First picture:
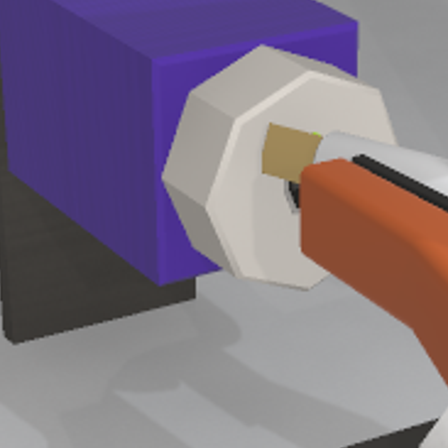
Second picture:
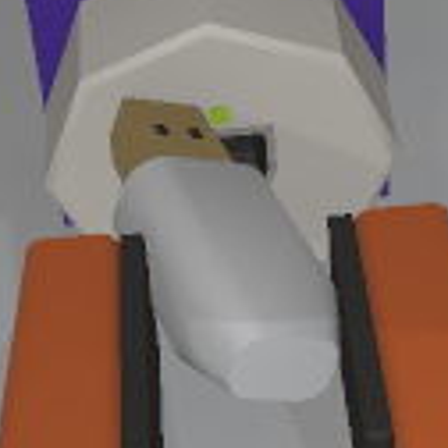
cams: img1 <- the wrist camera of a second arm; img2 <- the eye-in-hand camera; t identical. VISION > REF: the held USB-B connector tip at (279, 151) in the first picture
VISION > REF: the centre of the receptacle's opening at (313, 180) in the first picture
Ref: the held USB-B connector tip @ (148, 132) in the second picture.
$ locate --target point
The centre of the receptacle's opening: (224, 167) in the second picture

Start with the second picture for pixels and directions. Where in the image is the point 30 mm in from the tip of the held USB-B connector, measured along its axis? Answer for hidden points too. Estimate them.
(257, 323)
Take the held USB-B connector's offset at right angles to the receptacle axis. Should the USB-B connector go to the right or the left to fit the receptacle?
It should go to the right.
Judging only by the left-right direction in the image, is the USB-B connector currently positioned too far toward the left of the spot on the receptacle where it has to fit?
Yes
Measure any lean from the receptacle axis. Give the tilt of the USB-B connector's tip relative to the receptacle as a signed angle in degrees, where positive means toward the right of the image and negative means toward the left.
-16°
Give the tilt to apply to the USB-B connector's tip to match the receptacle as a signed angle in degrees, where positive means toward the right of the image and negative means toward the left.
+16°
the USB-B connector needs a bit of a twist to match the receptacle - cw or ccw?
ccw
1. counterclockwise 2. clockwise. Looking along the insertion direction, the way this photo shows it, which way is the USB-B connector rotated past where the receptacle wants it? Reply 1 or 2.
2
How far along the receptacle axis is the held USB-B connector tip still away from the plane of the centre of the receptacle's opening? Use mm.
1.6 mm
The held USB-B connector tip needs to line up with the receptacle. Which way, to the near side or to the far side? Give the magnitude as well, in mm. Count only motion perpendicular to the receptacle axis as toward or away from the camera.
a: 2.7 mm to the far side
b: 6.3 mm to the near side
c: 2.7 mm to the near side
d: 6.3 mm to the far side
d
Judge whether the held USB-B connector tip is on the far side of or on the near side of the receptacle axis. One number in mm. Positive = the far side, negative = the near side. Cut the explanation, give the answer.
-6.3
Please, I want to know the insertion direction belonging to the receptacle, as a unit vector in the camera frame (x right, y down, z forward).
[-0.01, -0.60, 0.80]
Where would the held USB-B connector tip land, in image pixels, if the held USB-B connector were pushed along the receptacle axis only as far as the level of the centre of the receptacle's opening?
(148, 122)
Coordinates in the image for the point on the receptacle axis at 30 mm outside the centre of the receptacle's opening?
(245, 389)
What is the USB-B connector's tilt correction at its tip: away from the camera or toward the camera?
The tip needs 4° toward the camera.
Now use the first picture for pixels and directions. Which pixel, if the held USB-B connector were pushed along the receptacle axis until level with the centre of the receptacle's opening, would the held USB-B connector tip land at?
(273, 148)
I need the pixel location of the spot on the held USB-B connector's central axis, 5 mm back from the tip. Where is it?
(304, 158)
